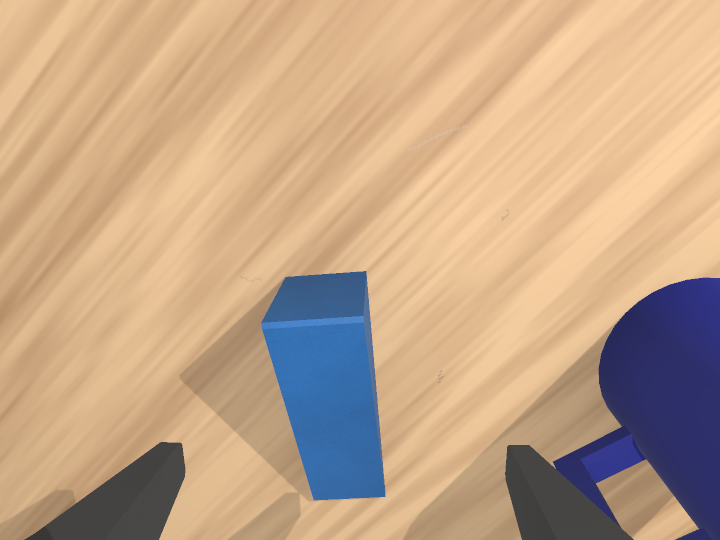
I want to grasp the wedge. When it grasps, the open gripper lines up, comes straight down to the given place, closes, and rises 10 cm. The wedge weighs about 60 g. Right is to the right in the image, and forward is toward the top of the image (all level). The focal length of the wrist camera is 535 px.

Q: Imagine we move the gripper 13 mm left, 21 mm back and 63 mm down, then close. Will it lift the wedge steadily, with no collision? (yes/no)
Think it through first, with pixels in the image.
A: Open fingertips: [212, 398] and [426, 399]
Their height above the table: 10 mm
Way in: clear.
The fingers overlap it by 17 mm from their tips.
Width at the pads: 30 mm
Once gripped, the pads press on it head-on.
Weight: about 60 g
Center of mass: [331, 377], 12 mm horizontally from the middle of where it's gripped
The pads can hold that.
Answer: yes

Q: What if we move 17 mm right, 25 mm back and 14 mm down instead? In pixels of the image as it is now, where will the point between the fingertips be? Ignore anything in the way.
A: [405, 505]

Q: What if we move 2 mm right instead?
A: [351, 458]

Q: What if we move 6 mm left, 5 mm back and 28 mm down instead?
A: [328, 412]

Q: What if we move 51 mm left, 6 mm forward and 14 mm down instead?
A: [159, 402]
